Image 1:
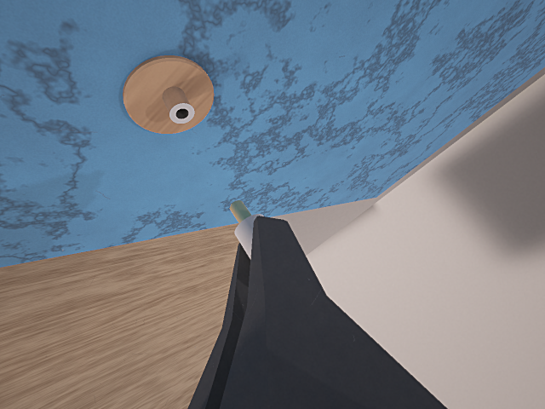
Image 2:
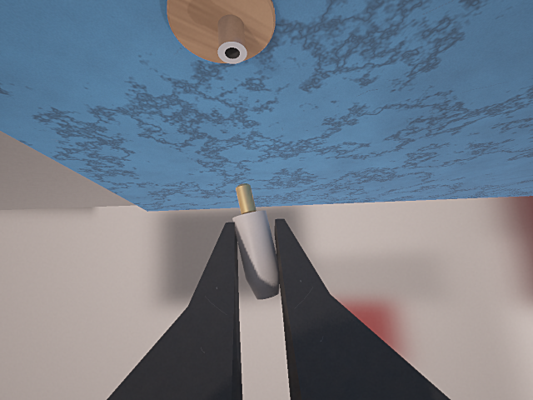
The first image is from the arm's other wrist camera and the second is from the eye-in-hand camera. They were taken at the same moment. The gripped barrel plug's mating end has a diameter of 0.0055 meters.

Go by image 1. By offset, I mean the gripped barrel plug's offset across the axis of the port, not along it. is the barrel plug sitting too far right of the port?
yes
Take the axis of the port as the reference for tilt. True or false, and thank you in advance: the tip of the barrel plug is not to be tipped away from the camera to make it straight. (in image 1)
True
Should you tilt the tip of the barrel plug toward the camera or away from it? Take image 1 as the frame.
toward
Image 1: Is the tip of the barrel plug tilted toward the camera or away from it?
away
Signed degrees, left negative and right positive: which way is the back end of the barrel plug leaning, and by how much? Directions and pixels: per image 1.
+6°
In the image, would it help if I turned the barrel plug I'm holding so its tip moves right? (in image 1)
Yes
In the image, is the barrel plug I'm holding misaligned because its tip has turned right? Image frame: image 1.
No
